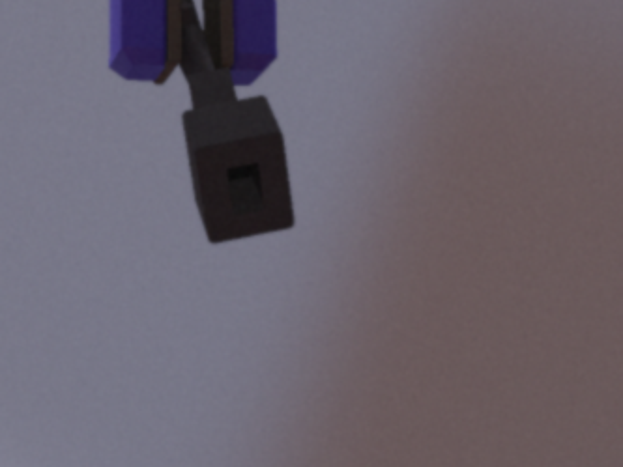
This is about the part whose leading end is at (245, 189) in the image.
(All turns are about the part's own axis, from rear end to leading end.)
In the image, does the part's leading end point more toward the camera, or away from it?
toward
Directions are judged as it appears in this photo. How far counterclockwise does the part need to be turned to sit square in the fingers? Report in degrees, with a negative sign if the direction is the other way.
-16
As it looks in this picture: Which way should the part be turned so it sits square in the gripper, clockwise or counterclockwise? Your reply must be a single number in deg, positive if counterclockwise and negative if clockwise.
-16
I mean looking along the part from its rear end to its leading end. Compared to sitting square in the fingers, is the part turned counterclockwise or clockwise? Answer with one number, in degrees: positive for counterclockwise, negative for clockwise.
-16
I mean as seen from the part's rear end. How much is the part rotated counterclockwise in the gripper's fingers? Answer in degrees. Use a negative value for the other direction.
-16
